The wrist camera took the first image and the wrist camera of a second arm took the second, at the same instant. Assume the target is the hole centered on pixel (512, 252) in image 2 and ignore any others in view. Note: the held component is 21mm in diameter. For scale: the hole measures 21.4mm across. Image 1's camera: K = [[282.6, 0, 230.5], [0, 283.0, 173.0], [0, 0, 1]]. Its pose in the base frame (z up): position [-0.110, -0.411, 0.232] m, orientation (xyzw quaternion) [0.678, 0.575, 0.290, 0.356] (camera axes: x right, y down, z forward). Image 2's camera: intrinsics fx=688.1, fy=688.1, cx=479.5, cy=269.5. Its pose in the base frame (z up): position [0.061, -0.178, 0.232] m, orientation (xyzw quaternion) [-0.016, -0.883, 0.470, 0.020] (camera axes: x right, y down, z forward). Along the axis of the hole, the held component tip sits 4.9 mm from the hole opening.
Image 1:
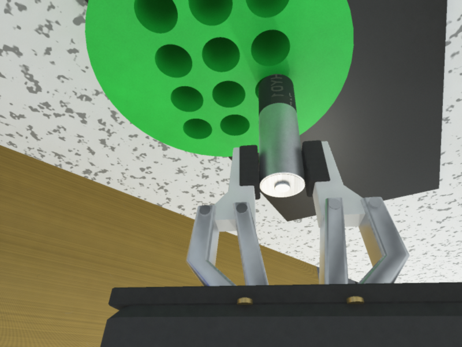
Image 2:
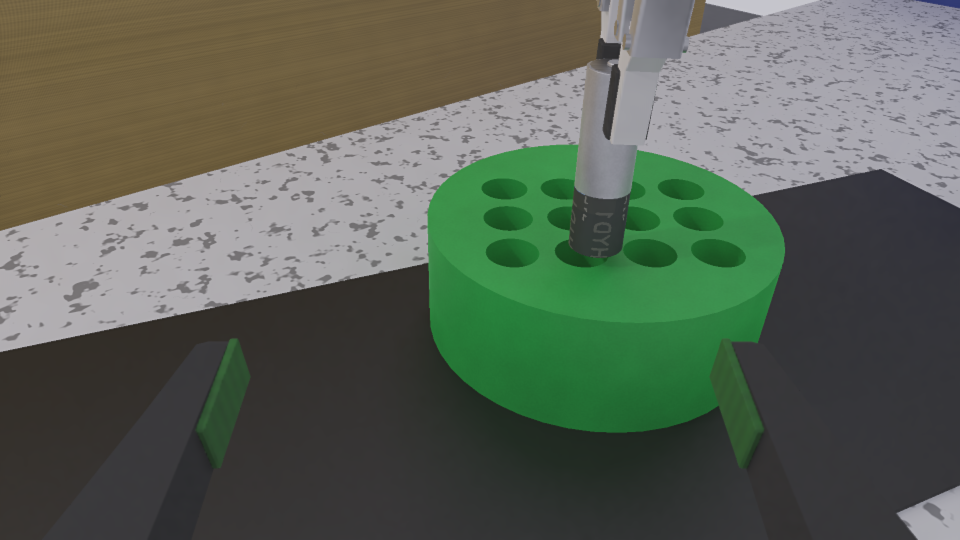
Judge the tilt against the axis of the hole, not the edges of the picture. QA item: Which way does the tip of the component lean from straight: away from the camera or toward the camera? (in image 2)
The tip leans 2° toward the camera.
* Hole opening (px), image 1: (273, 121)
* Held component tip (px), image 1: (275, 88)
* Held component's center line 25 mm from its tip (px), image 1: (277, 117)
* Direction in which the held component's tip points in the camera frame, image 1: [0.05, -0.82, 0.58]
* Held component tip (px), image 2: (595, 244)
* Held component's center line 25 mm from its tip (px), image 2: (602, 186)
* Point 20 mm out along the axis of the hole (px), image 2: (514, 208)
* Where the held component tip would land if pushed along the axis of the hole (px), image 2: (593, 255)
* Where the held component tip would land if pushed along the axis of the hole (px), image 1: (275, 83)
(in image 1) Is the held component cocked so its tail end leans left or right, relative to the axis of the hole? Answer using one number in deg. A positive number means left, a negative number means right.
2
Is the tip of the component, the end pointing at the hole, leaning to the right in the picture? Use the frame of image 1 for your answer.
Yes
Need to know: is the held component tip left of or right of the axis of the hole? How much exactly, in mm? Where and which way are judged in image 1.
3.7 mm right
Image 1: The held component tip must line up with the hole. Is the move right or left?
Left
